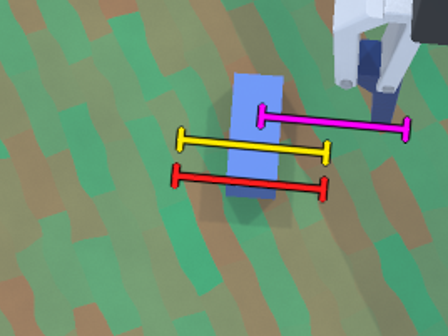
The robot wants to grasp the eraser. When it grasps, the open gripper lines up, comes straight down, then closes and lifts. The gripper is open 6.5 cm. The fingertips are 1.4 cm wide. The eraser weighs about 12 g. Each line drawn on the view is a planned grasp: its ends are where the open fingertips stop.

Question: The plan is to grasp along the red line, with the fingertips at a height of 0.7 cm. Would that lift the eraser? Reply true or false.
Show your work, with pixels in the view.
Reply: Open fingertips: [175, 175] and [323, 189]
Way in: clear.
The fingers overlap it by 0.5 cm from their tips.
Width at the pads: 2.1 cm
Once gripped, the pads press on it head-on.
Weight: about 12 g
Center of mass: [254, 135], 2.3 cm horizontally from the middle of where it's gripped
The pads can hold that.
Answer: true
